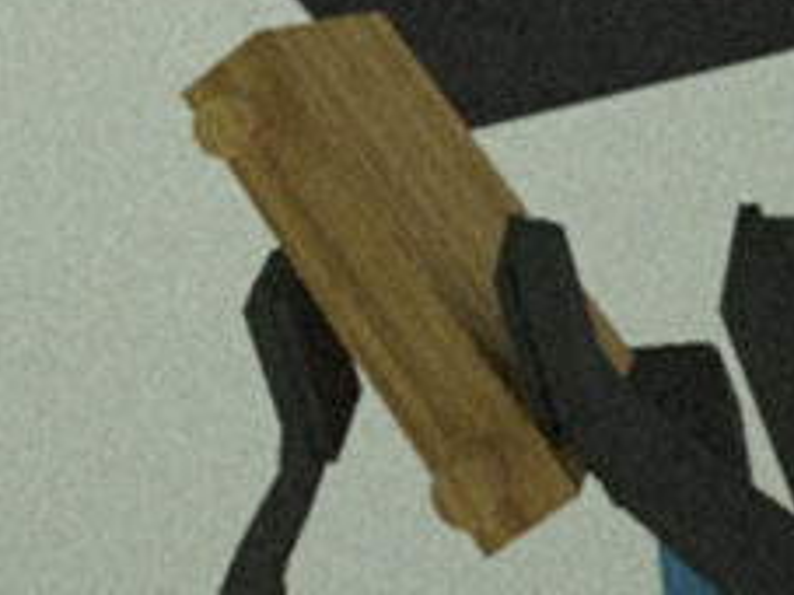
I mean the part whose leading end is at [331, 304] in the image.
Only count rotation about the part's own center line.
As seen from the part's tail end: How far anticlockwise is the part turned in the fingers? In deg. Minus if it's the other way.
-27
